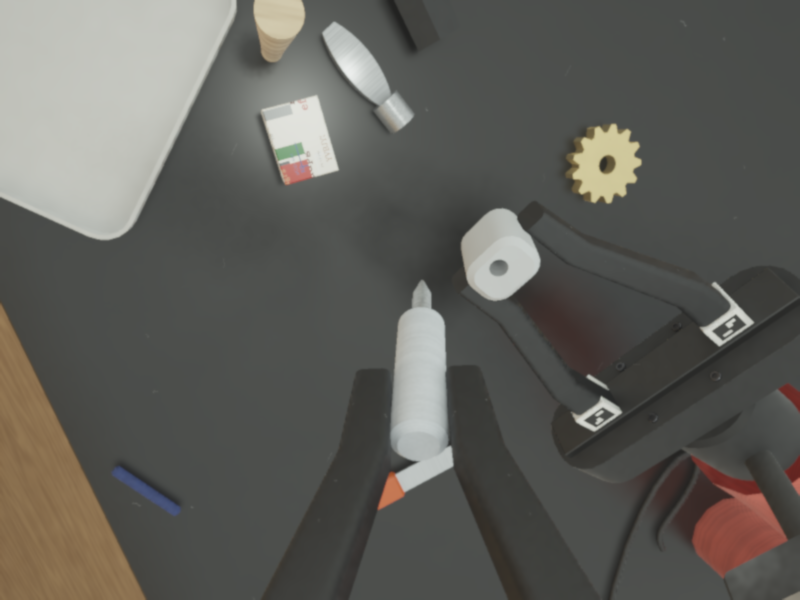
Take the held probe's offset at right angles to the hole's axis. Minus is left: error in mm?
-26.0 mm
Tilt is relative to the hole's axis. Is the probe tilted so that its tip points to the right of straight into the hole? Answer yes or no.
yes
